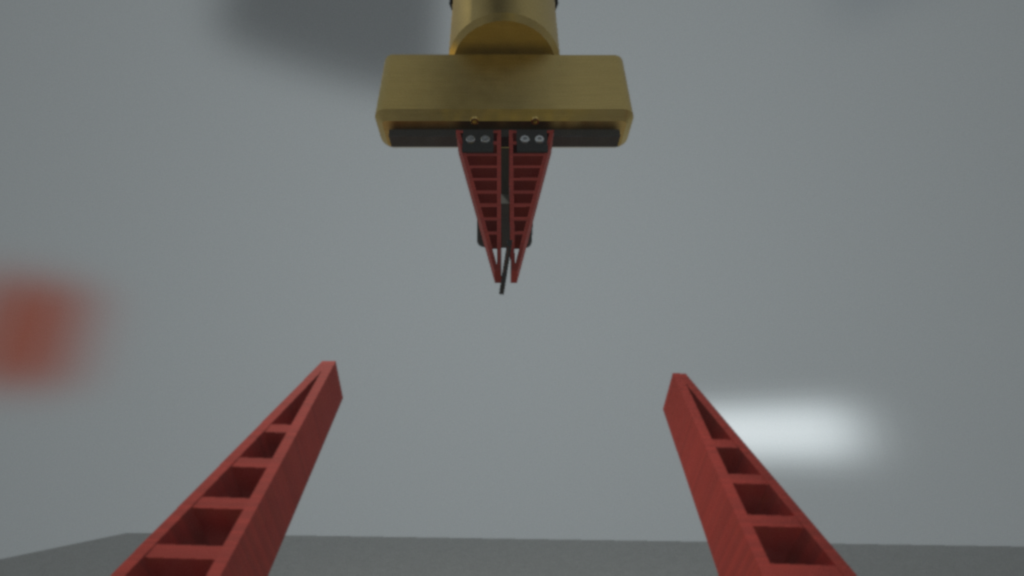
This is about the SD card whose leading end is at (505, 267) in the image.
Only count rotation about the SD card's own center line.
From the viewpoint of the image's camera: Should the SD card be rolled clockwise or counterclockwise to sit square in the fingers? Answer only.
counterclockwise
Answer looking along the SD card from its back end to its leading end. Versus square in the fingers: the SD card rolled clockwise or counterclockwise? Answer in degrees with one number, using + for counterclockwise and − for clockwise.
9.4
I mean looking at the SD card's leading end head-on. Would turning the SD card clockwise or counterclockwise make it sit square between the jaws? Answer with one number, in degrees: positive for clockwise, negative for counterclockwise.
-9.4
